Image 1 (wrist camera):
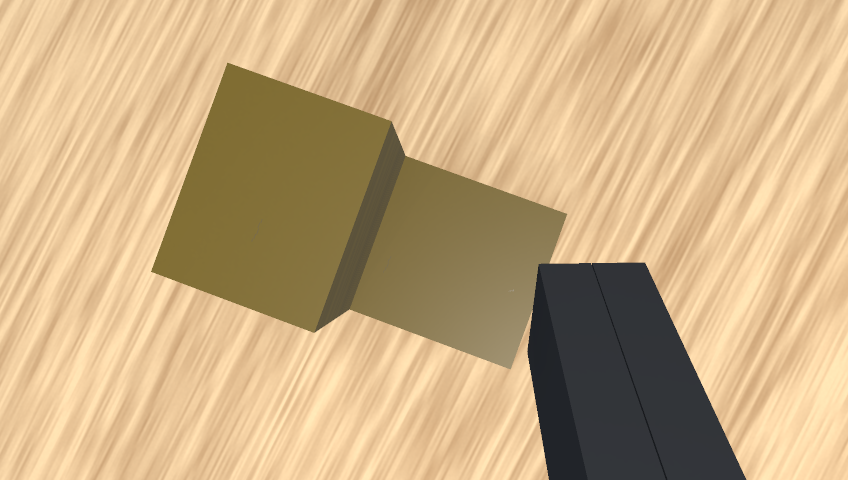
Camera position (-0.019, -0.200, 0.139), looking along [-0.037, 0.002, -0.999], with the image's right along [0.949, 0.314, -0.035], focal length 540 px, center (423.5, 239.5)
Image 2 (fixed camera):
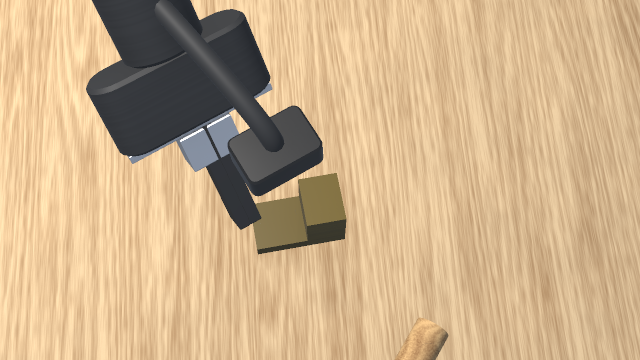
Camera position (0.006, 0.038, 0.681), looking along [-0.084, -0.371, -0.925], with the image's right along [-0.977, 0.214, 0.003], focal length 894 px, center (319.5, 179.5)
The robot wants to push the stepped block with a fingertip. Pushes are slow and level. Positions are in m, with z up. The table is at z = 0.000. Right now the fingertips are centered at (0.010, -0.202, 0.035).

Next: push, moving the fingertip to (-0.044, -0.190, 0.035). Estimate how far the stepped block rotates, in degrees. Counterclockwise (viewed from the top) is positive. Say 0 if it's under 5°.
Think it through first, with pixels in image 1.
The push goes from (580, 305) to (333, 159).
In image 1, it goes mostly left.
The center of mass is at (348, 222). Projected to the push's height, it's at (334, 218).
The push's line passes above the center of mass.
Pushing left, above the center of mass, turns it counterclockwise.
Answer: 21

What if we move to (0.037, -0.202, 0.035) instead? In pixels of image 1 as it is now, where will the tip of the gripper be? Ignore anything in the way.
(722, 352)

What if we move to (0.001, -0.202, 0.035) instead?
(539, 292)
